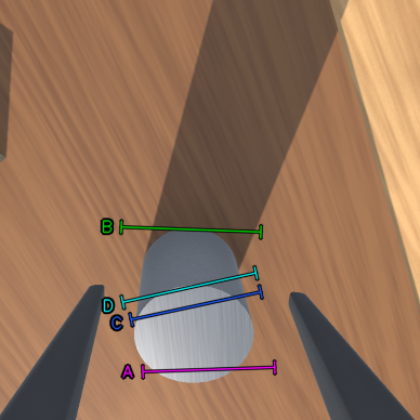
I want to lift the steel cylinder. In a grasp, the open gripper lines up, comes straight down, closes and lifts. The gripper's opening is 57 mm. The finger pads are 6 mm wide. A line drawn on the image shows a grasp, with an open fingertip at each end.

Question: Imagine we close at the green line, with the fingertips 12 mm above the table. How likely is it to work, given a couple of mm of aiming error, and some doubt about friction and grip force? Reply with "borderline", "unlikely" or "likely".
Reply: unlikely
